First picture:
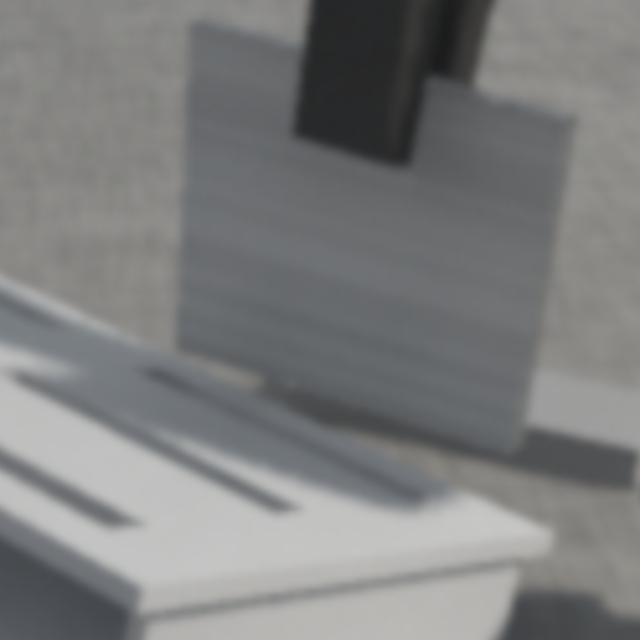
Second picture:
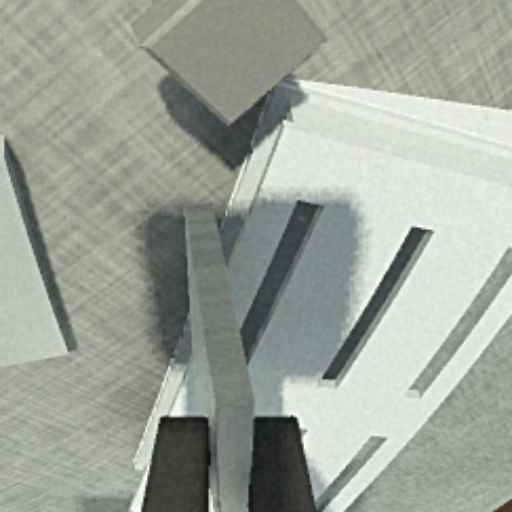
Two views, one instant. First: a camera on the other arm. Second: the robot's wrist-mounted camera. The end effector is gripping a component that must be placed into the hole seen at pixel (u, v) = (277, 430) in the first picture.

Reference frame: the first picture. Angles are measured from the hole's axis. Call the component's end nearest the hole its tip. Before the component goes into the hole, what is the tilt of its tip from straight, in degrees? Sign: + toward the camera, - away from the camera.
-7°
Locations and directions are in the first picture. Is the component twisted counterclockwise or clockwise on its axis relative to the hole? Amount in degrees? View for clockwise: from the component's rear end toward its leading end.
Counterclockwise, 16°
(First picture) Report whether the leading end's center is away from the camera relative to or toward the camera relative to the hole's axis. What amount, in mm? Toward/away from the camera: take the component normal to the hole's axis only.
Away, 12.7 mm
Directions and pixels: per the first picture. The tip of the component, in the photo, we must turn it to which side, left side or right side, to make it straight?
left
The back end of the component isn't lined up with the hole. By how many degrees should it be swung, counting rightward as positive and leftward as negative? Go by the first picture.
+5°
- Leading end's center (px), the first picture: (346, 397)
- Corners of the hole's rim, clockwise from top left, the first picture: (130, 368), (159, 368), (436, 498), (409, 500)
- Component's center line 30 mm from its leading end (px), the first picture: (366, 204)
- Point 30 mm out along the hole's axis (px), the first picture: (313, 230)
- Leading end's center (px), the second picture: (201, 303)
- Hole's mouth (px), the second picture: (267, 299)
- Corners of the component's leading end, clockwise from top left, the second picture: (184, 204), (212, 201), (215, 377), (194, 379)
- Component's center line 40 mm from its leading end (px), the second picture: (226, 451)
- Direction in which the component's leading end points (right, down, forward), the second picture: [-0.15, -0.51, 0.85]
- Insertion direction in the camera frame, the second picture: [0.00, -0.48, 0.88]
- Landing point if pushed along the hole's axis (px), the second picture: (202, 290)
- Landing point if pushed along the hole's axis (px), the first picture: (340, 425)
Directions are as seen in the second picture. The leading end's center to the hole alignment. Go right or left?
Right
